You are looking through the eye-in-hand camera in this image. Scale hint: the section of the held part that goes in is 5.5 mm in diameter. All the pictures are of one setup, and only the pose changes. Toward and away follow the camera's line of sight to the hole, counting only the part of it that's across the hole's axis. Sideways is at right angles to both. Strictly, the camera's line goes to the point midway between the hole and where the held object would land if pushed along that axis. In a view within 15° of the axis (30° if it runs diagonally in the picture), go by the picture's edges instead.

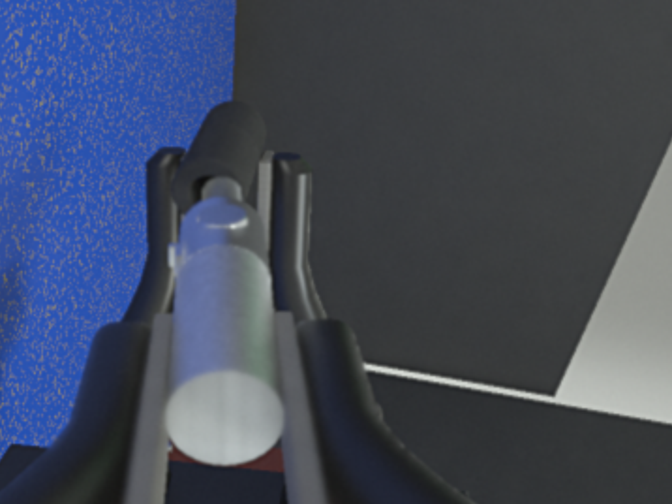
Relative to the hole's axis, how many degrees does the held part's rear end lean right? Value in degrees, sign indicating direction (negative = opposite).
9
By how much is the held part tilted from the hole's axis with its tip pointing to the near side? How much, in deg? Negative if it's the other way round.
-3
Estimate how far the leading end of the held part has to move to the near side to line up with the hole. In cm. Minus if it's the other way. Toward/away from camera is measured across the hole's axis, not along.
-0.23
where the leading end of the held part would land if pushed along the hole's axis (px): [225, 185]
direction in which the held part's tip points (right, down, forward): [-0.01, -0.48, 0.88]
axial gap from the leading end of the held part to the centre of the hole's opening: 0.32 cm

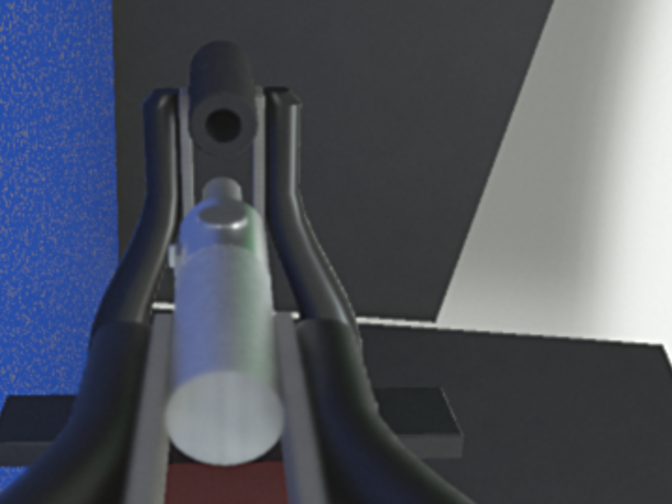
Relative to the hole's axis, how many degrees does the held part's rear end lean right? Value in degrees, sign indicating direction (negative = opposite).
-1
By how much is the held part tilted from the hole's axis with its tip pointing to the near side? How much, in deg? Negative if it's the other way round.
-3
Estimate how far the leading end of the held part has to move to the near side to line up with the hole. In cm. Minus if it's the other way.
0.33
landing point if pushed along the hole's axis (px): [220, 146]
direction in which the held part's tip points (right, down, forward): [-0.01, -0.48, 0.88]
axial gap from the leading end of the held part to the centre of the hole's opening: 1.62 cm

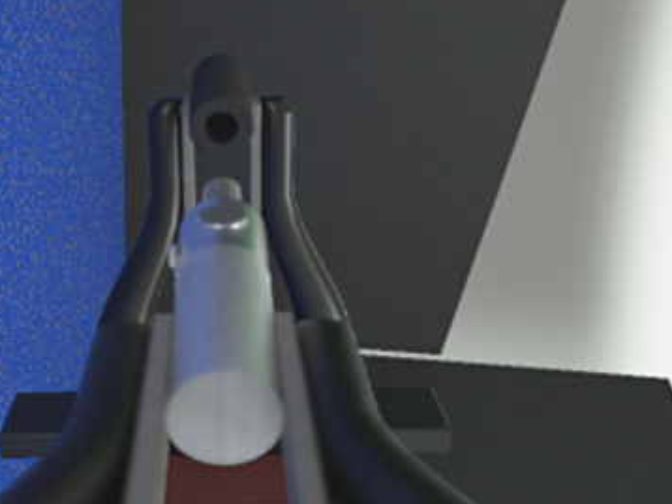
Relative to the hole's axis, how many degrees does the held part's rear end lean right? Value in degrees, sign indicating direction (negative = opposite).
0
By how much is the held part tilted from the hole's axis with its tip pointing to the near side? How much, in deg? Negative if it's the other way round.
0
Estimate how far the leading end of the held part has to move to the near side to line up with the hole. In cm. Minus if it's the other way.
0.00
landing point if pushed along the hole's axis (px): [221, 128]
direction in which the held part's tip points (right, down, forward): [-0.01, -0.48, 0.88]
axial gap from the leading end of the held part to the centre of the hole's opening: 2.60 cm

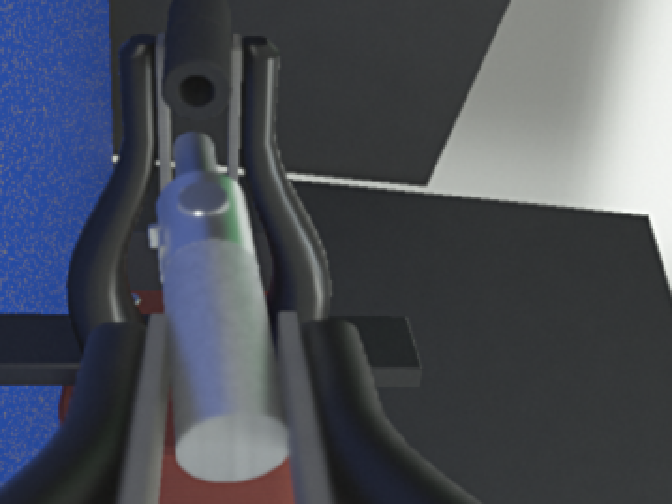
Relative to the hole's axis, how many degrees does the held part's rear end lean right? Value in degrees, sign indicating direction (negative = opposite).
6
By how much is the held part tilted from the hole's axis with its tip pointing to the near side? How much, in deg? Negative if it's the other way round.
0
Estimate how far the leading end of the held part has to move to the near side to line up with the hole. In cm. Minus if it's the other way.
-0.34
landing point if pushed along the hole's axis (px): [195, 72]
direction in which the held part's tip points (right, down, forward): [-0.11, -0.66, 0.74]
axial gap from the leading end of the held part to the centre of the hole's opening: 1.97 cm

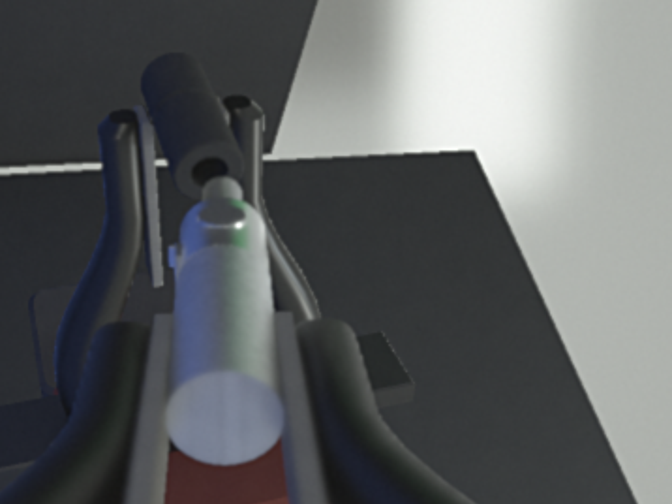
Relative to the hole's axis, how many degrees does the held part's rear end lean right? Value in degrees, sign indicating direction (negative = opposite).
-9
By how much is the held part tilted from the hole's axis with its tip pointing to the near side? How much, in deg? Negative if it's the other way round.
-19
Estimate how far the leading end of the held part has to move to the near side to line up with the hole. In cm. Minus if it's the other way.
-0.18
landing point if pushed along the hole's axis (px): [209, 162]
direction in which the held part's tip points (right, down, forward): [-0.01, -0.48, 0.88]
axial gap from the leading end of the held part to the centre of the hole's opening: 0.73 cm

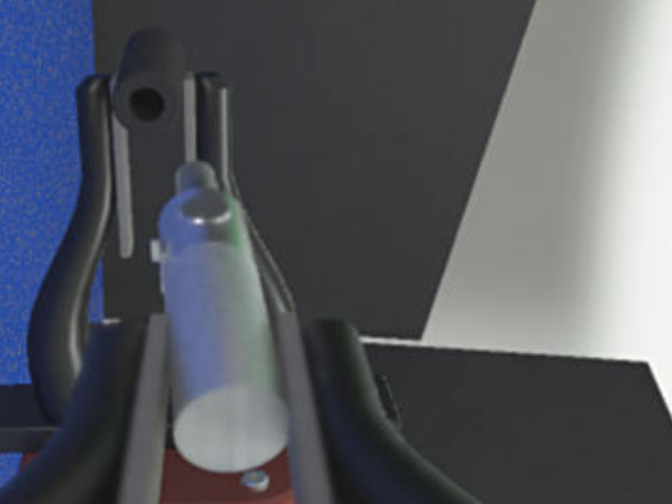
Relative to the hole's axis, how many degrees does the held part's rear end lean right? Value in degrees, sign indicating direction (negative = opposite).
5
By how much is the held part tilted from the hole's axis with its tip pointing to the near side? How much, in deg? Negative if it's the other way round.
3
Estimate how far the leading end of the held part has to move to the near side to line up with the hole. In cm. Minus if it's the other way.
0.22
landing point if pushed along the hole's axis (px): [195, 123]
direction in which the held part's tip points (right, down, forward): [-0.11, -0.55, 0.83]
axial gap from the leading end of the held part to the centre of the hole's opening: 2.06 cm

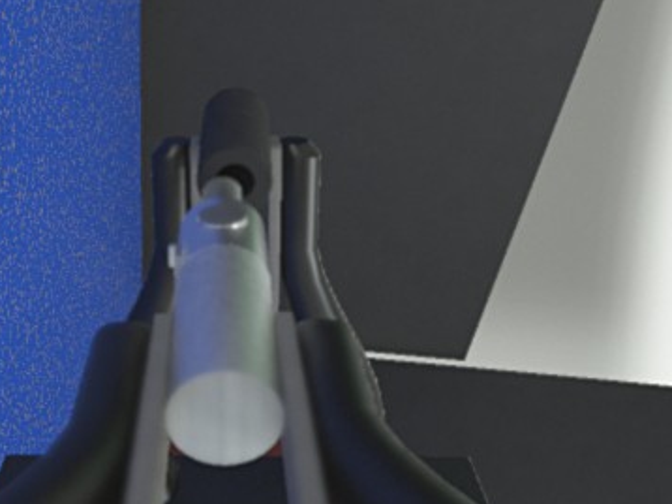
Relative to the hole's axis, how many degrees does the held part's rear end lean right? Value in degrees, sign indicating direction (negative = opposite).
2
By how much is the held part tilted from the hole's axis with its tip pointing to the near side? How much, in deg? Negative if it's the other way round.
-1
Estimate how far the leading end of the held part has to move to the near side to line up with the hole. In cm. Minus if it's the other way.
0.06
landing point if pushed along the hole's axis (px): [222, 185]
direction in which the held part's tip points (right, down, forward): [-0.01, -0.48, 0.88]
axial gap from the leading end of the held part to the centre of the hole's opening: 0.29 cm

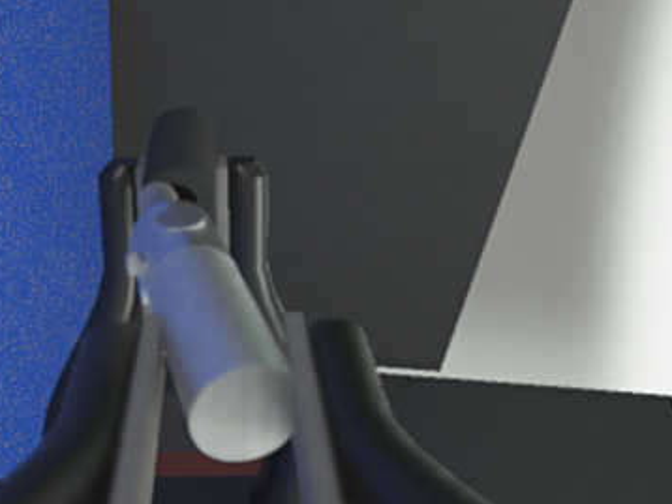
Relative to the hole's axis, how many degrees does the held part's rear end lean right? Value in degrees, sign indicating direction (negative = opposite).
13
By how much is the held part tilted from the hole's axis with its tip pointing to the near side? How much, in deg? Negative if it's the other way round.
-3
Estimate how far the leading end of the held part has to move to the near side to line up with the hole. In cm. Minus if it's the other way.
-0.11
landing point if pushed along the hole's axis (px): [157, 193]
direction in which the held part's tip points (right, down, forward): [-0.25, -0.45, 0.86]
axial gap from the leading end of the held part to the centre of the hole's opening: 0.22 cm
